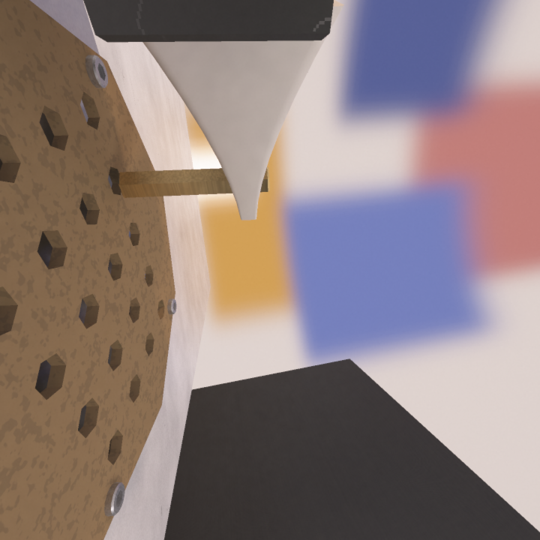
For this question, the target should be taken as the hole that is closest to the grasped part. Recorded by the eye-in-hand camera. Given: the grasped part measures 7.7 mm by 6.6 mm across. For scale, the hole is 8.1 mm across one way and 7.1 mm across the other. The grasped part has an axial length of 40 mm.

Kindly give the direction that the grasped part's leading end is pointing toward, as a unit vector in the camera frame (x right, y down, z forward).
[-1.00, 0.05, -0.02]

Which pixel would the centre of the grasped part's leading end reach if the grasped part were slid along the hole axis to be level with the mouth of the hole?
(115,185)

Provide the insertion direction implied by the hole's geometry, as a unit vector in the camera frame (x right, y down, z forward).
[-1.00, 0.03, -0.03]

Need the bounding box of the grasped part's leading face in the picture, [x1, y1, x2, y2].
[118, 174, 128, 196]

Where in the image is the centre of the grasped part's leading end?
(123,185)

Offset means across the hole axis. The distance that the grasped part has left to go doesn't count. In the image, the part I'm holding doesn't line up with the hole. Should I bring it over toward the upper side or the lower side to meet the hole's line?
upper

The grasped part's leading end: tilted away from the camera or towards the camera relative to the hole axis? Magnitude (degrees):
0°

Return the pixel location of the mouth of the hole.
(115,181)

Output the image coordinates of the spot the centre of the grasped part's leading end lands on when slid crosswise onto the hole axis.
(123,181)

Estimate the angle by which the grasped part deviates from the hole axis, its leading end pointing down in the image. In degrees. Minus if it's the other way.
1
